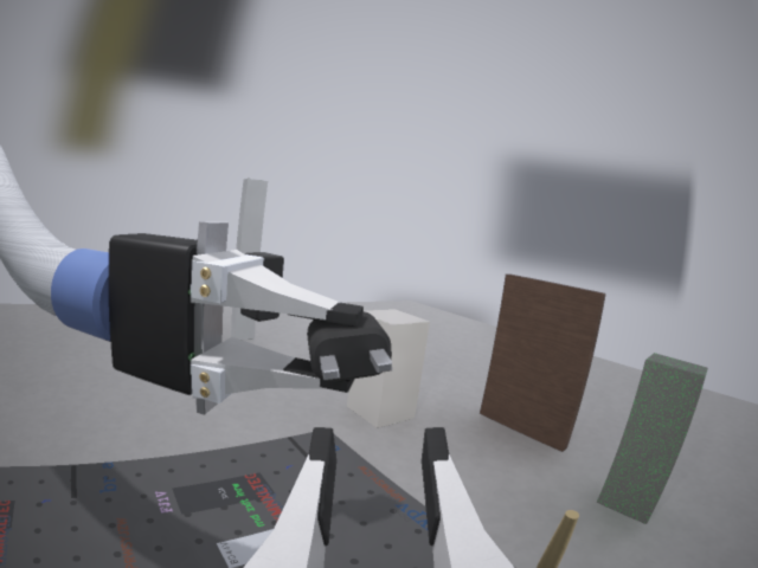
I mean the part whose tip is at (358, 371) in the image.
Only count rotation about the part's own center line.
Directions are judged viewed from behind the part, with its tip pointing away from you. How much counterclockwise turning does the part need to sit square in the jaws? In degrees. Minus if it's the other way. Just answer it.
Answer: 11
